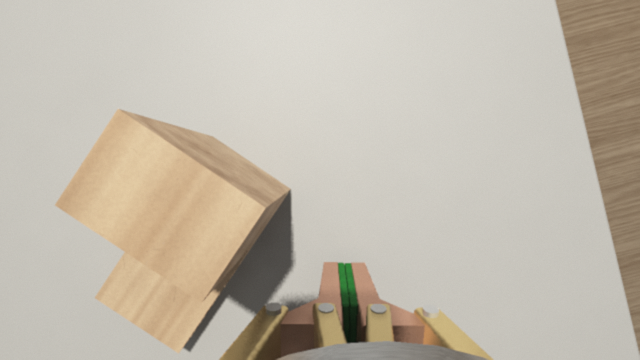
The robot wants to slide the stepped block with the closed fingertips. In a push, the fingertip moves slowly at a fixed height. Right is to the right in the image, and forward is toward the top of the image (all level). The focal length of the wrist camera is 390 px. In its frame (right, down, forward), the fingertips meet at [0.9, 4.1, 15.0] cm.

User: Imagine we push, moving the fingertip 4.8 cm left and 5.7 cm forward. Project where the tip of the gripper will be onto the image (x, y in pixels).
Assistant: [218, 140]

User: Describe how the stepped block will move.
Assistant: It slides, and turns counterclockwise by about 50° (seen from above).

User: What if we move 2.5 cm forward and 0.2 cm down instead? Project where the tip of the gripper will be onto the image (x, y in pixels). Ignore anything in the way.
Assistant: [343, 221]
